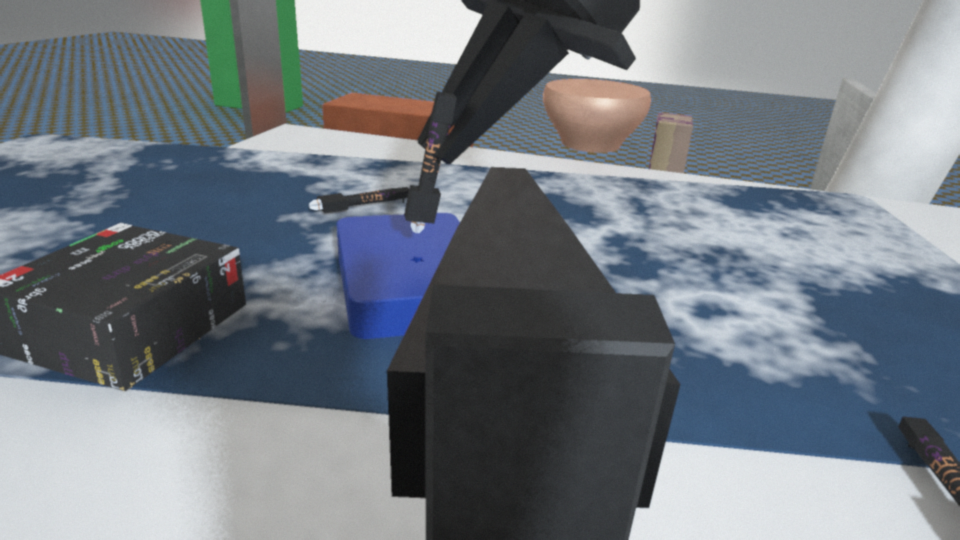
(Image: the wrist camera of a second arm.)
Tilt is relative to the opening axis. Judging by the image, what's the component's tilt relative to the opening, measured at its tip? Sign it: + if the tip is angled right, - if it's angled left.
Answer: -10.8°
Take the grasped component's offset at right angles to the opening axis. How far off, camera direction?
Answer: 4.2 mm too far from the camera.
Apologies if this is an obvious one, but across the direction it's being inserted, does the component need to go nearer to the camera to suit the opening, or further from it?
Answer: nearer
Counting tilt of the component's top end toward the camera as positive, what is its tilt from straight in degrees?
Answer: 4.5°
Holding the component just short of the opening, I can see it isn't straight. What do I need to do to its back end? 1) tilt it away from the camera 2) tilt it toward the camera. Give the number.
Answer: 1
